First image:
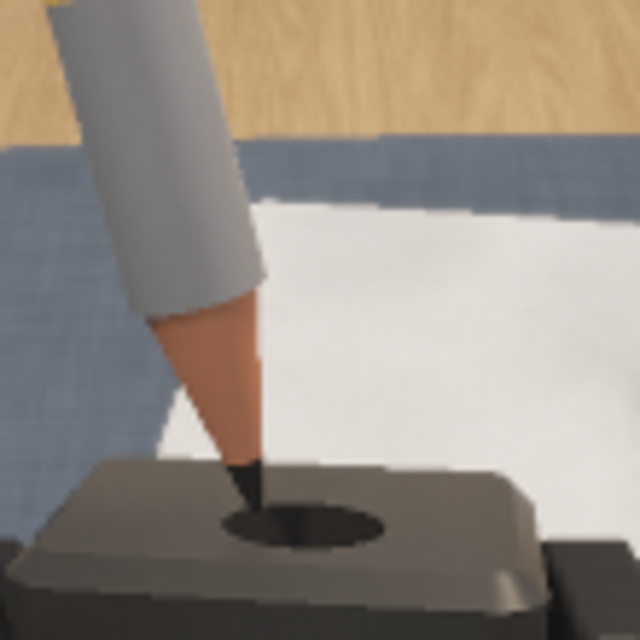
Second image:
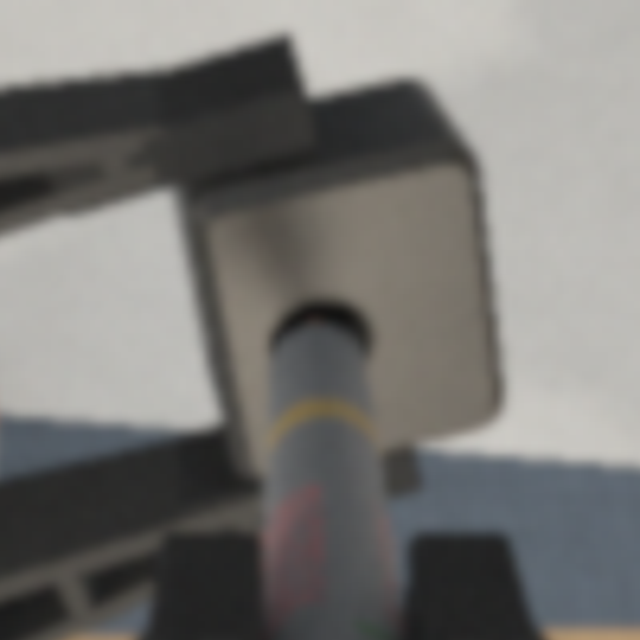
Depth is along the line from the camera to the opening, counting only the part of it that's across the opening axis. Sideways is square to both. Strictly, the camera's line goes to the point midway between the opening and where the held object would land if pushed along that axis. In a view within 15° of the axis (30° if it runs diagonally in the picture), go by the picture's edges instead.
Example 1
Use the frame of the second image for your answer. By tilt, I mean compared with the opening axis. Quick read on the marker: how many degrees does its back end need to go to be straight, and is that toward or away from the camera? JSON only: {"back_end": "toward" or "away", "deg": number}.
{"back_end": "away", "deg": 16}

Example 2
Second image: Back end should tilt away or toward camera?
away

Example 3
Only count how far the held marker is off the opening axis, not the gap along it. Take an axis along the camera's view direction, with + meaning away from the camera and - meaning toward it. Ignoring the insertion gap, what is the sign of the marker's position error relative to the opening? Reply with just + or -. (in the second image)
-

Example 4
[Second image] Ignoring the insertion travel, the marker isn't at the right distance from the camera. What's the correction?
Move it farther from the camera.

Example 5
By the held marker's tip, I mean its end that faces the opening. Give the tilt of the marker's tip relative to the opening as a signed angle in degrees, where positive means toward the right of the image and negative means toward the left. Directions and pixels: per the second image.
+5°

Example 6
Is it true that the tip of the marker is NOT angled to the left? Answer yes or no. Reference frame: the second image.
yes
